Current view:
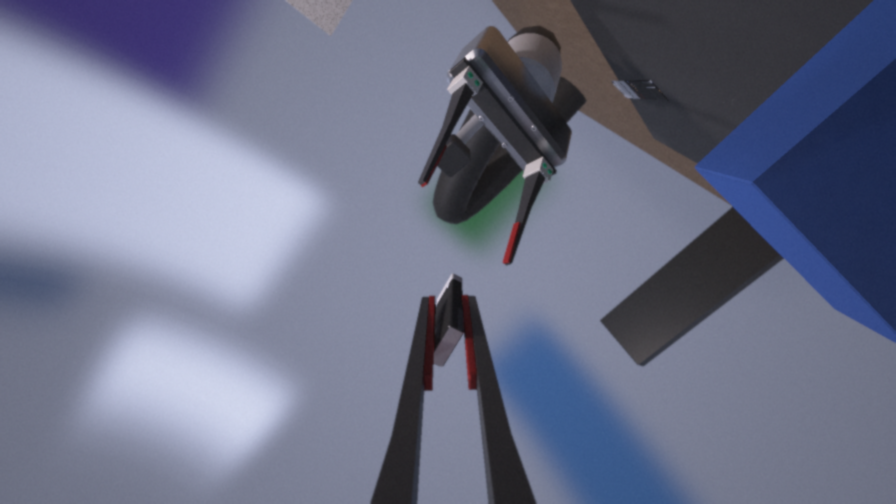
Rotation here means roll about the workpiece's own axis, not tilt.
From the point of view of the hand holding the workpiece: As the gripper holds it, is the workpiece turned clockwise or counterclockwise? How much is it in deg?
Clockwise, 29°
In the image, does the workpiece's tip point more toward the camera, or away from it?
Away
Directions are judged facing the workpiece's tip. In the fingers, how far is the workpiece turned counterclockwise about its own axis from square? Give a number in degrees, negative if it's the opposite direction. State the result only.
29
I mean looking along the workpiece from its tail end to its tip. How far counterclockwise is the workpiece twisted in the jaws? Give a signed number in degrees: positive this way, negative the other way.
-29
